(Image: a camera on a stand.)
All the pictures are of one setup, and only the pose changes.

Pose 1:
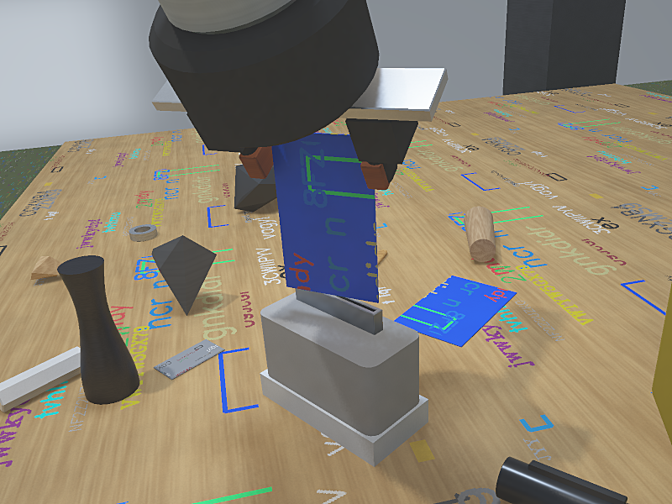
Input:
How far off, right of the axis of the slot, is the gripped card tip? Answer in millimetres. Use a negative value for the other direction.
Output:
-2.5

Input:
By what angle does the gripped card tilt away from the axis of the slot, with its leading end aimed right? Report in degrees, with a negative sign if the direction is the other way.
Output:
0

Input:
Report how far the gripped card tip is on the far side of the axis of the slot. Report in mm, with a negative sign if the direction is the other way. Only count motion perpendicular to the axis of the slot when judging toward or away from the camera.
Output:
-2.8

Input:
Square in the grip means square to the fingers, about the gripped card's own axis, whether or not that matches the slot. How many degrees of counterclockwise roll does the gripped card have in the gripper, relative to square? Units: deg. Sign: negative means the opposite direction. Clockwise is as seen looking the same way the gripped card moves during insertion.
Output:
0
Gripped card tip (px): (331, 294)
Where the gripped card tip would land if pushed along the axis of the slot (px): (331, 297)
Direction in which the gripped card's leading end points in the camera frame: [0.06, 0.91, 0.41]

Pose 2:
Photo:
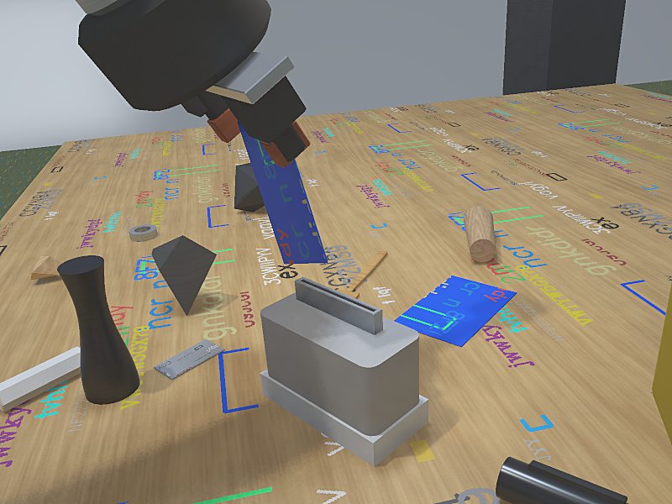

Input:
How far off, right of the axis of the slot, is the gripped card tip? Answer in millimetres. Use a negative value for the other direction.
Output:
-15.5

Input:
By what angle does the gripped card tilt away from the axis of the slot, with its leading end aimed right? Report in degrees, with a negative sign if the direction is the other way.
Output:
13

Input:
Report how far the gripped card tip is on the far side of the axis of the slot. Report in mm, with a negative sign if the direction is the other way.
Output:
14.8

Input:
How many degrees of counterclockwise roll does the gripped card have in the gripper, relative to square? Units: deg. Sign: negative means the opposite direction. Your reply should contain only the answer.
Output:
1
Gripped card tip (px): (304, 263)
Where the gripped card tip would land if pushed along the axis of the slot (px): (306, 283)
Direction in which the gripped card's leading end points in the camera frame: [0.30, 0.94, 0.13]
